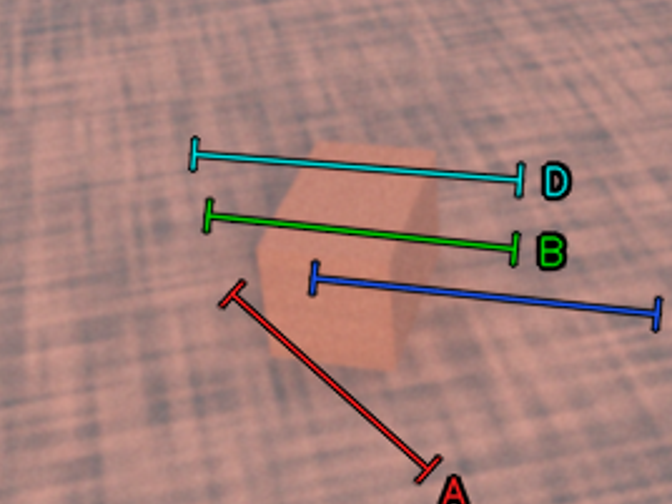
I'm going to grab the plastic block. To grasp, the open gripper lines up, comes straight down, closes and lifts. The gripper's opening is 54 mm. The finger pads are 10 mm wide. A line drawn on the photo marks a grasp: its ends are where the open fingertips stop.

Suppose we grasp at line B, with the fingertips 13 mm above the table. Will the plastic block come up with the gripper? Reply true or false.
true
